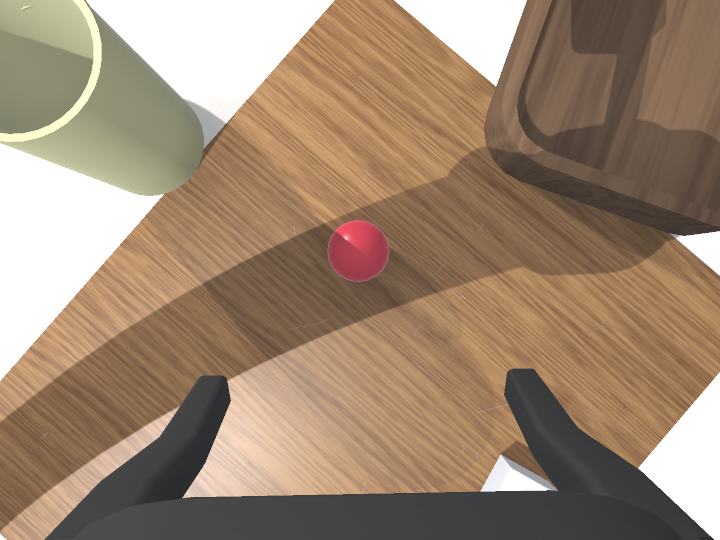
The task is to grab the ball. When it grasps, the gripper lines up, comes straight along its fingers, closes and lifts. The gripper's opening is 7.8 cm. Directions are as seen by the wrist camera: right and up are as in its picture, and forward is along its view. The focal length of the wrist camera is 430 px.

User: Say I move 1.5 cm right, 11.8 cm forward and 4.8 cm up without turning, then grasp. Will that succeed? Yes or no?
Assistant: Yes

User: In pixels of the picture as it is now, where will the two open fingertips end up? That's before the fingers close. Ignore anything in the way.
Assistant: [320, 245] and [460, 242]

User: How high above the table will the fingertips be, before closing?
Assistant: 2.1 cm
